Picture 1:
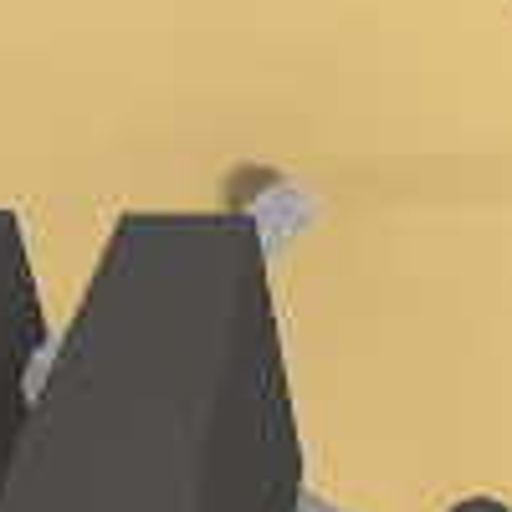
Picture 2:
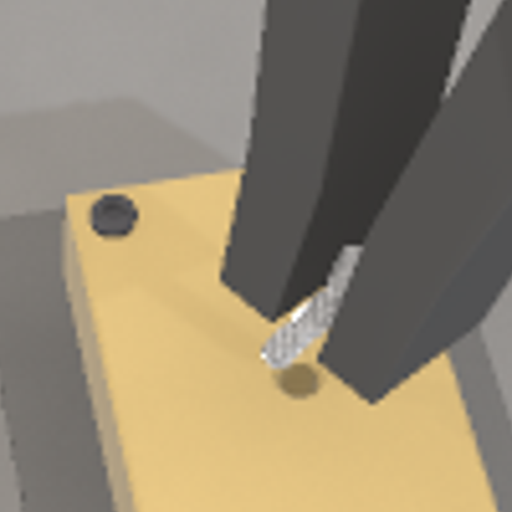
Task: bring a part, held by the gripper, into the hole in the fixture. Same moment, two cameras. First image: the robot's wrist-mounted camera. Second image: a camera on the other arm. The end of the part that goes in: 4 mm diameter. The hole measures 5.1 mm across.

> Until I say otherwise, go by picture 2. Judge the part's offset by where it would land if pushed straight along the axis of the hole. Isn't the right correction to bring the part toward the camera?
Yes

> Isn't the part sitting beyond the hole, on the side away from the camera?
Yes

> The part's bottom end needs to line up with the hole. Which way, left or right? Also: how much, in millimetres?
3.3 mm right

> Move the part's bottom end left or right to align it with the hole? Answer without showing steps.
Right

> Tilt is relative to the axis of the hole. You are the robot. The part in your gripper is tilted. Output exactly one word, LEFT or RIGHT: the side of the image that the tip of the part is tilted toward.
LEFT

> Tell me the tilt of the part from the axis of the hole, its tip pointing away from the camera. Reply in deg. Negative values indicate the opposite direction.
5

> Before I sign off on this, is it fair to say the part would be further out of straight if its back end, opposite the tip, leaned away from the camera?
No

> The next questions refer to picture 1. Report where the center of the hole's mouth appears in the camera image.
[256, 203]

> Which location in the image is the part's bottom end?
[291, 204]

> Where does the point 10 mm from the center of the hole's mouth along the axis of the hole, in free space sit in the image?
[219, 259]

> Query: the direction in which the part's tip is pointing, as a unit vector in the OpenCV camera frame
[0.41, -0.51, 0.76]

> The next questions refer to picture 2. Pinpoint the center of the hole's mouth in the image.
[298, 376]

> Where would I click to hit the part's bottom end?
[275, 355]

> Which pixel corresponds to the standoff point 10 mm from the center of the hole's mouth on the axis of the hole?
[306, 334]

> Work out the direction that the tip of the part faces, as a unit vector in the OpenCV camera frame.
[-0.27, 0.32, 0.91]

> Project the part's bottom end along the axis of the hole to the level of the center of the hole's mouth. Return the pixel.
[273, 365]

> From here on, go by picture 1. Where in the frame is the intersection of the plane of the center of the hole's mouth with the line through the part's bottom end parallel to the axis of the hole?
[299, 191]
